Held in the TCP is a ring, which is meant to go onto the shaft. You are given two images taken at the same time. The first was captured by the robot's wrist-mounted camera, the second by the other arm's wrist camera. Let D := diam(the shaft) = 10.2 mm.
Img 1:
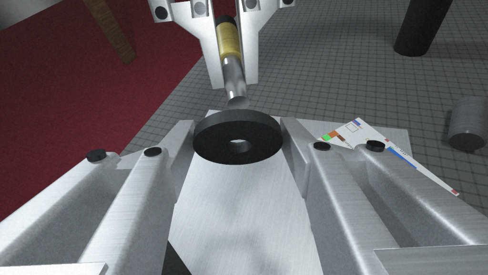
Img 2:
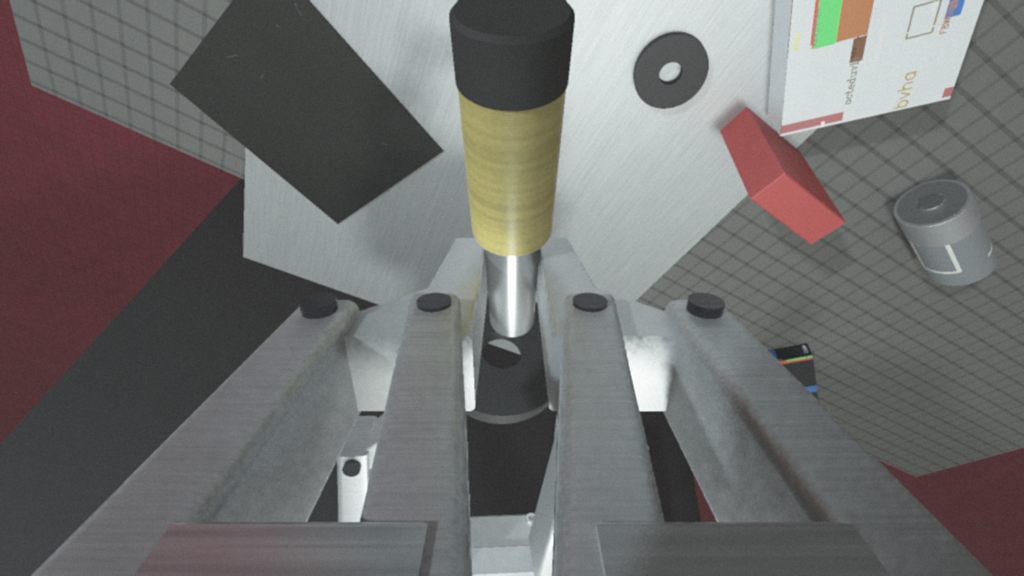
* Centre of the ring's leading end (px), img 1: x=237, y=135
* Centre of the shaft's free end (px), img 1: x=238, y=104
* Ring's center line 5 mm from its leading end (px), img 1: x=238, y=146
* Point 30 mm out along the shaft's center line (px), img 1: x=248, y=162
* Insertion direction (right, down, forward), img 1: [-0.14, -0.82, 0.55]
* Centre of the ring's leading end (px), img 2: x=502, y=349
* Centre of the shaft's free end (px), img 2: x=511, y=317
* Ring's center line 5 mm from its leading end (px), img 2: x=500, y=357
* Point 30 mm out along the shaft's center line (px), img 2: x=511, y=374
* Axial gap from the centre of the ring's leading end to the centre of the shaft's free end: 16.5 mm
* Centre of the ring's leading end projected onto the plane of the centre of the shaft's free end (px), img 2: x=501, y=314
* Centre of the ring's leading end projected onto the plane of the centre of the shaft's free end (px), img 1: x=233, y=106
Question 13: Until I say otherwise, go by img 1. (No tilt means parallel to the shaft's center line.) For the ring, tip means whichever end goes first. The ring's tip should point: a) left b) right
a
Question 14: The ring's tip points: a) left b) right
b
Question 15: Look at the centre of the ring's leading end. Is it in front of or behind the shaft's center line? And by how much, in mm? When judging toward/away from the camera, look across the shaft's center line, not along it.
0.8 mm behind
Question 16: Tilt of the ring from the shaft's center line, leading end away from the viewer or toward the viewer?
Toward
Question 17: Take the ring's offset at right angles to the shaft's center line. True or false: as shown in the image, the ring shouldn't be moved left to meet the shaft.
True
